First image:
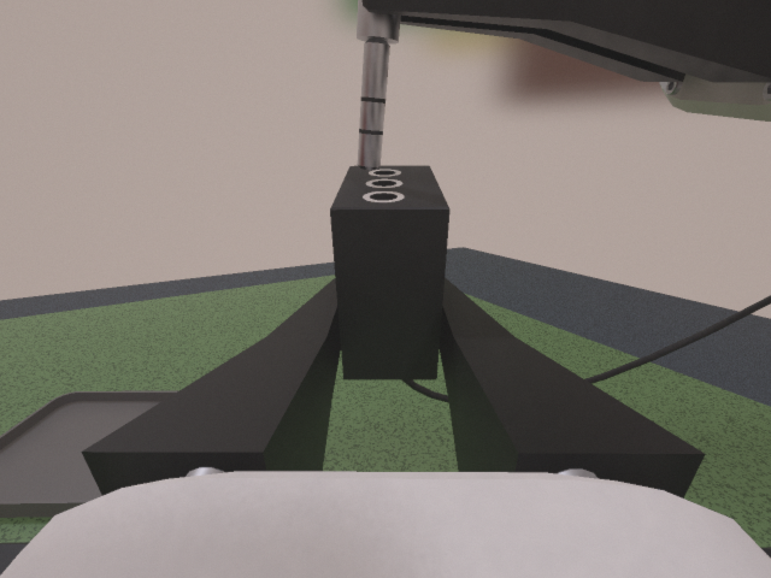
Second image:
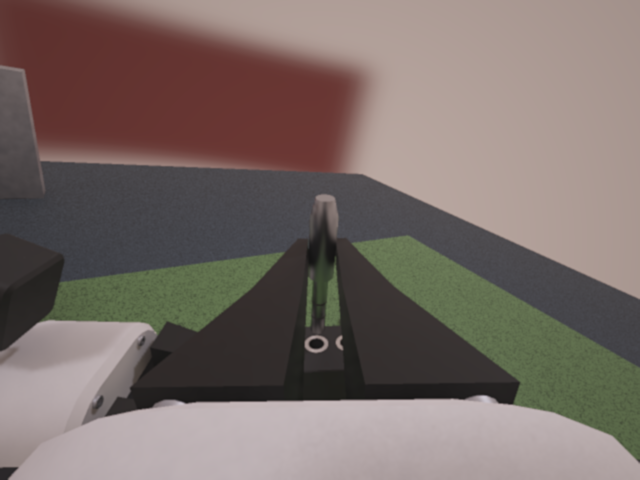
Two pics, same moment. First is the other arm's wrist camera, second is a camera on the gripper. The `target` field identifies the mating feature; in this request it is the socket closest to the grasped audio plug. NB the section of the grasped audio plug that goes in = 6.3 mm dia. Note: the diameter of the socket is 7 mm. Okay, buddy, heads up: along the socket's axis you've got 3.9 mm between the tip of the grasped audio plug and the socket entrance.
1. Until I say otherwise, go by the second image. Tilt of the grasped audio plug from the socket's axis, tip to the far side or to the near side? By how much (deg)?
6° to the far side
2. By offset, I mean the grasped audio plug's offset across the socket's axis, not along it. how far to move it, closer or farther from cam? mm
closer, 4.3 mm
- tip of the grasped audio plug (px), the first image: (368, 168)
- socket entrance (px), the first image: (384, 183)
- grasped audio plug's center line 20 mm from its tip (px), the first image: (374, 86)
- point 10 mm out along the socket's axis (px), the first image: (383, 145)
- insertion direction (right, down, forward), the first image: [0.01, 0.87, 0.49]
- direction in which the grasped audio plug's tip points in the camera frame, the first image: [-0.09, 0.90, 0.43]
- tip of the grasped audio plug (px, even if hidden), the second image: (317, 330)
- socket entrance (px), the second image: (316, 343)
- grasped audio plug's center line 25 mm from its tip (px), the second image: (320, 284)
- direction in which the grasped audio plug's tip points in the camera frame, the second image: [-0.05, 0.87, 0.49]
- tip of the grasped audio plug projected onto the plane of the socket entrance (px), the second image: (317, 336)
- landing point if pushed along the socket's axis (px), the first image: (368, 182)
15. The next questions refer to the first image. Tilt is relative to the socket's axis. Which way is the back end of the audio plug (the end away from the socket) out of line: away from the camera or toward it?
Away from the camera
